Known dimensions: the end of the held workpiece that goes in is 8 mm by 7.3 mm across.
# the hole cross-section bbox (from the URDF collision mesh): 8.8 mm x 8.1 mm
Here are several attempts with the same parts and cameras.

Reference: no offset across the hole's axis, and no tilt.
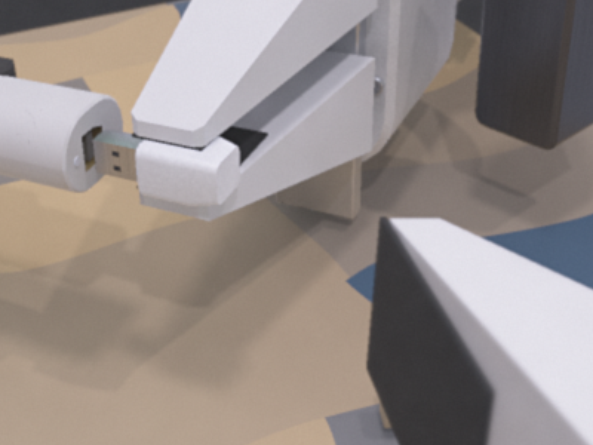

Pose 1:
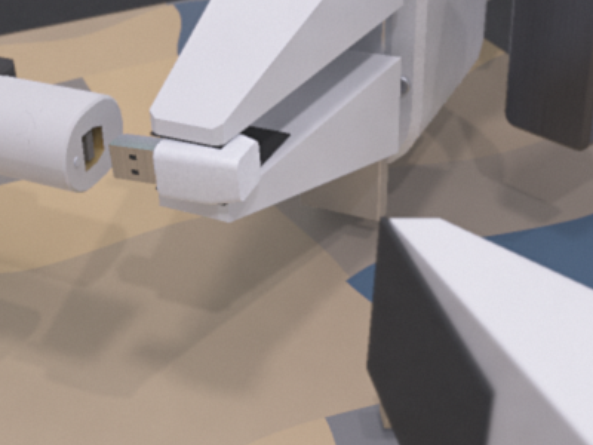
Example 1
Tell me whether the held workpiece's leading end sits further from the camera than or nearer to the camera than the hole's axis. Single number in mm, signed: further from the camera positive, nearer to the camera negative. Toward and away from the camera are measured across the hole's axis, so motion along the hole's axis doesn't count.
-1
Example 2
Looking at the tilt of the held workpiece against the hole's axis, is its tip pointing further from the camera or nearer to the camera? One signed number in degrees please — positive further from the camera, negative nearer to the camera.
+1
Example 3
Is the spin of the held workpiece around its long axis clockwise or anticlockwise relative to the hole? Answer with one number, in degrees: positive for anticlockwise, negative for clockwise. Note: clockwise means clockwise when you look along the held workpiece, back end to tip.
0
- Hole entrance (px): (93, 146)

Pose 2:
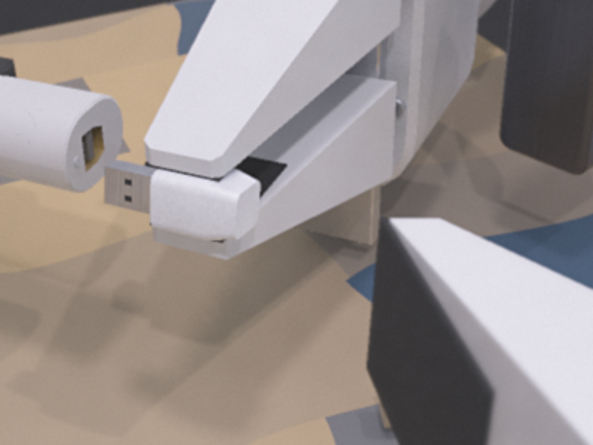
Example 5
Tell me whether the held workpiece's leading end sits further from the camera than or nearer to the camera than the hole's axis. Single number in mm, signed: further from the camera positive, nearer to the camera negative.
-9
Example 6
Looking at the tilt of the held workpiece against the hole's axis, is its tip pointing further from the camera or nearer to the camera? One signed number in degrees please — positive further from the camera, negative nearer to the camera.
0
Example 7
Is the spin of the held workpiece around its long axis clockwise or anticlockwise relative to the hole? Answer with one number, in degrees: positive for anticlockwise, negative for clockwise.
-11
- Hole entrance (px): (93, 146)

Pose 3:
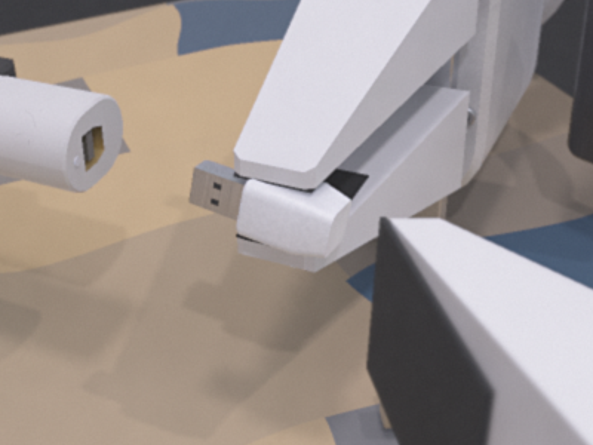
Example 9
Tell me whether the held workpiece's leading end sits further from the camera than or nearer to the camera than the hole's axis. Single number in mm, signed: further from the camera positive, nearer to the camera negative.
-3
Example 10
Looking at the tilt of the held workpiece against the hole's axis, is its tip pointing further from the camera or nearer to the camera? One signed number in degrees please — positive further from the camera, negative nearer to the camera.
-3
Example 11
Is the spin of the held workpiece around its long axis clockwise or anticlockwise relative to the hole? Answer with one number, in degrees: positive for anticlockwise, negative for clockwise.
-9
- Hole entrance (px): (93, 146)

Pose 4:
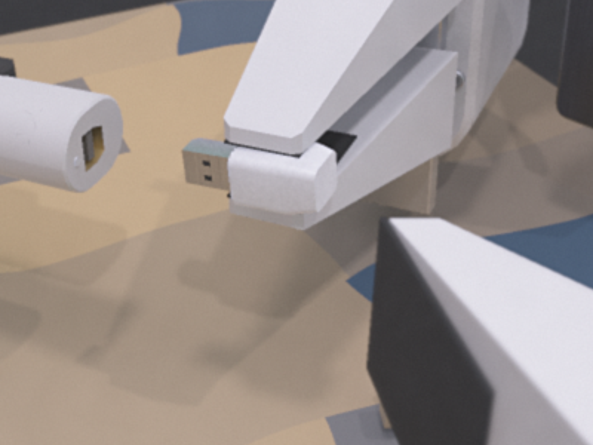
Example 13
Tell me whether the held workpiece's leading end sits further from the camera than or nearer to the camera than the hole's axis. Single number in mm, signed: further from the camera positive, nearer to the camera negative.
+4
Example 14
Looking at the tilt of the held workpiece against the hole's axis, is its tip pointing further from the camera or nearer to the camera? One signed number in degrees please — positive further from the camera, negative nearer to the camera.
+3
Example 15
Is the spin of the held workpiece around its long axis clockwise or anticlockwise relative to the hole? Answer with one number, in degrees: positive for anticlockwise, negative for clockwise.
+2
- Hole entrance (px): (93, 146)
